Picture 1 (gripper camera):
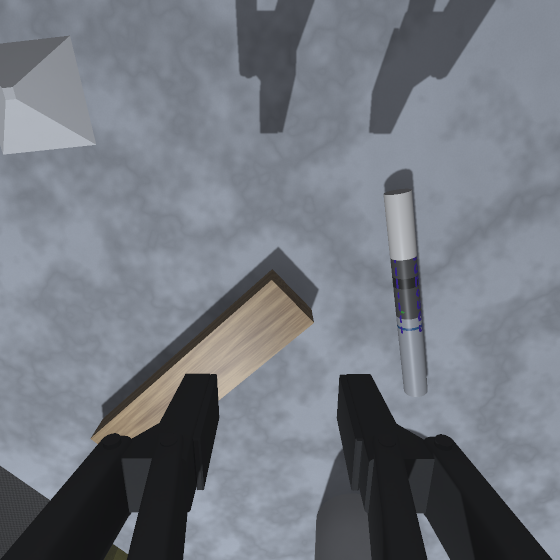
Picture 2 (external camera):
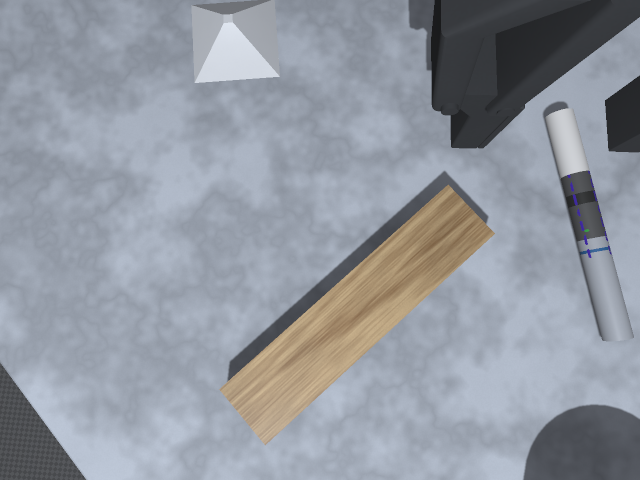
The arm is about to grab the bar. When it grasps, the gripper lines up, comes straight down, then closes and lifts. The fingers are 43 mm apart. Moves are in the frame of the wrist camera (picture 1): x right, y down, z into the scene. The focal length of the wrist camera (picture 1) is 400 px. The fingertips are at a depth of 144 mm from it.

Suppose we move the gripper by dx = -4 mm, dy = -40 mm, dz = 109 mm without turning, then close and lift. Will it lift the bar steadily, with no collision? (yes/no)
no

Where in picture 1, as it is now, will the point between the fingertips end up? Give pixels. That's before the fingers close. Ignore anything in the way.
(272, 282)

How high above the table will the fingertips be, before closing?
10 mm

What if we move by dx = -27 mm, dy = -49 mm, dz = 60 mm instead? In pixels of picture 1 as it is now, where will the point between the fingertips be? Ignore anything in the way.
(225, 266)

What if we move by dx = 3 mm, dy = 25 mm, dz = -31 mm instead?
(286, 515)

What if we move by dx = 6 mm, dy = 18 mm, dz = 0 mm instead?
(293, 446)

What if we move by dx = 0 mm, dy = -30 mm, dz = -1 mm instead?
(278, 312)
